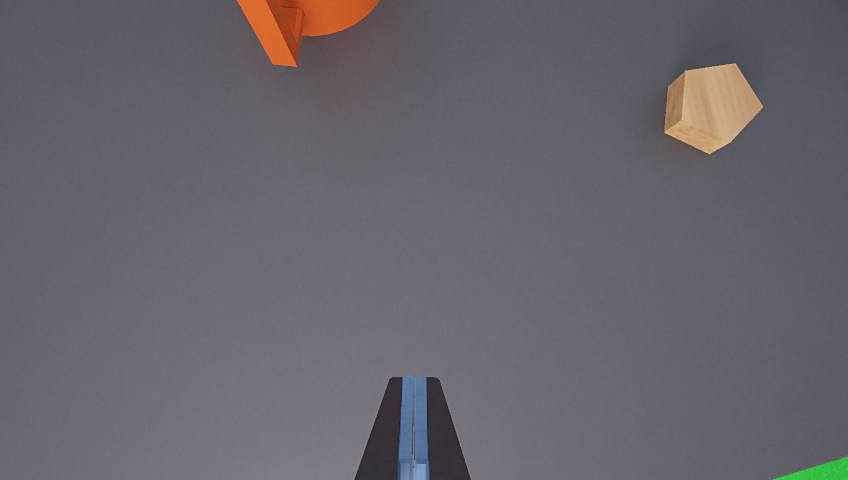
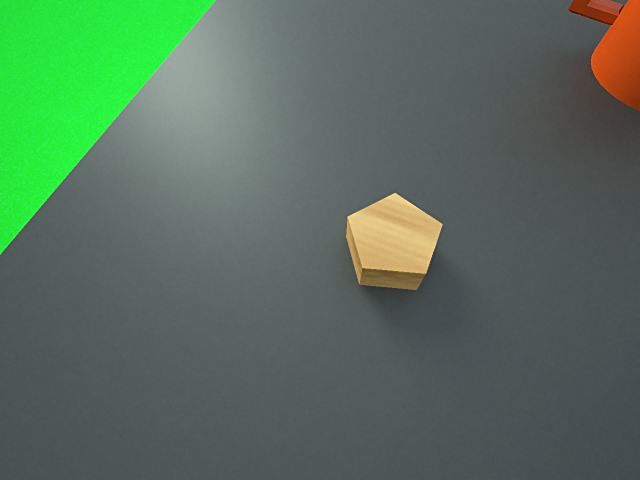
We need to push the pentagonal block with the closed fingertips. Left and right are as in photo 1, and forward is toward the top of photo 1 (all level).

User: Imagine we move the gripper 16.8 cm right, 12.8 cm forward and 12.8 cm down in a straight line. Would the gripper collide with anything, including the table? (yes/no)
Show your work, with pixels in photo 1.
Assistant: Path of the gripper's tip: [414, 384] to [759, 80]
Height above the table: 15.3 cm to 2.5 cm
Nothing is in the way.
Answer: no
